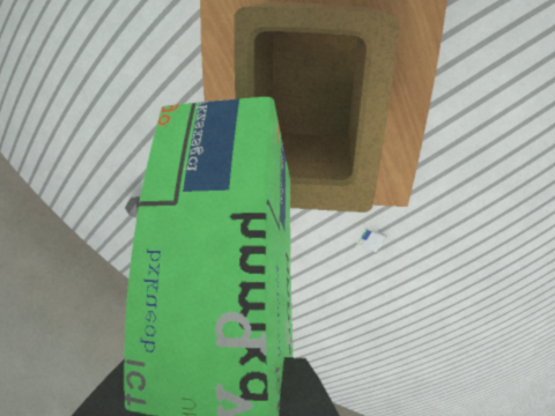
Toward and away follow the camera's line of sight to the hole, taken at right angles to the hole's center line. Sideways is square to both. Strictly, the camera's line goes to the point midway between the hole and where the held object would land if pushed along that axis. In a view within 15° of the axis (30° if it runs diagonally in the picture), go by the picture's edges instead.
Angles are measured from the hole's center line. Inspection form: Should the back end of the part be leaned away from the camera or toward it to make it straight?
The back end should be leaned 28.3° toward the camera.
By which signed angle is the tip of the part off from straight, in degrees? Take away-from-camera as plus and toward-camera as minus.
-28.3°
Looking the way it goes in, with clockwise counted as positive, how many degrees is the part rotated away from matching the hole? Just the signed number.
-4.2
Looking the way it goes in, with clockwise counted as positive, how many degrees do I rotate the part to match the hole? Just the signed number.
+4.2
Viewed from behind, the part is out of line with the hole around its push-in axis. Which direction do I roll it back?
Clockwise
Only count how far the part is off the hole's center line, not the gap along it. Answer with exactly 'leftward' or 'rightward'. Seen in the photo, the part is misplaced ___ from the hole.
leftward
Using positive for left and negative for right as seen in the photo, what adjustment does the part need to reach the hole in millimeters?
-20.4 mm
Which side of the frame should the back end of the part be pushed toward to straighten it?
Left
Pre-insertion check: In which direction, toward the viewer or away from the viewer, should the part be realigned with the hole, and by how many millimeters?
Toward the viewer, 17.8 mm
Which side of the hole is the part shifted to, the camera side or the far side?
The far side, 17.8 mm.
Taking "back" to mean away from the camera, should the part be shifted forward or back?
forward
